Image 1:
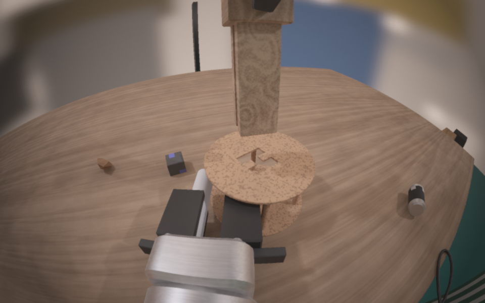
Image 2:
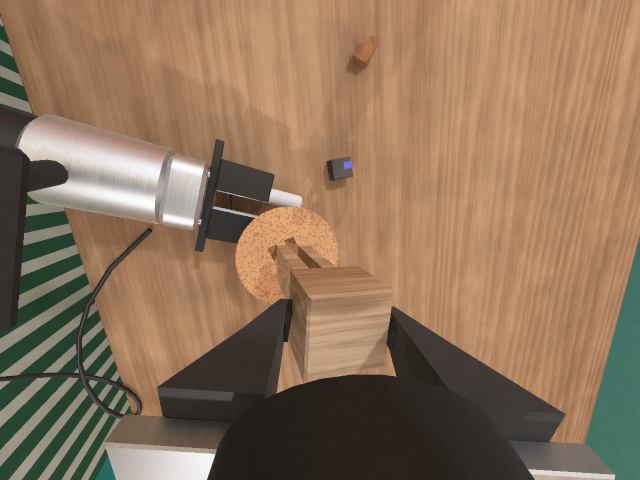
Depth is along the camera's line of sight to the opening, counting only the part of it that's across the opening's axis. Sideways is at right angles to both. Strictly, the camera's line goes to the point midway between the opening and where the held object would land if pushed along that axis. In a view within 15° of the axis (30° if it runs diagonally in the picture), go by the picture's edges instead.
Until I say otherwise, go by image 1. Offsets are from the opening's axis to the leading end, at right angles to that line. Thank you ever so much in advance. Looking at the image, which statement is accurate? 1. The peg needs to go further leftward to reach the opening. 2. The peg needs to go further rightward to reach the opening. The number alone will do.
2
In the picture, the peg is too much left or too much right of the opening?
Too much left
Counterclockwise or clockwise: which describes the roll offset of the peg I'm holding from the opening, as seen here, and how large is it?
Clockwise, 27°.
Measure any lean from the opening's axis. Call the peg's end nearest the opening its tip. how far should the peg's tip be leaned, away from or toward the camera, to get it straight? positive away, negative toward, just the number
+3°
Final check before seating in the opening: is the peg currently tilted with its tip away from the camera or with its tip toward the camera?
It is tilted with its tip 3° toward the camera.
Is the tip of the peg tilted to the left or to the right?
The tip is tilted to the right.
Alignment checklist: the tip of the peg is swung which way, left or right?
right
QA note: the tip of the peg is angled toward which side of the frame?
Right
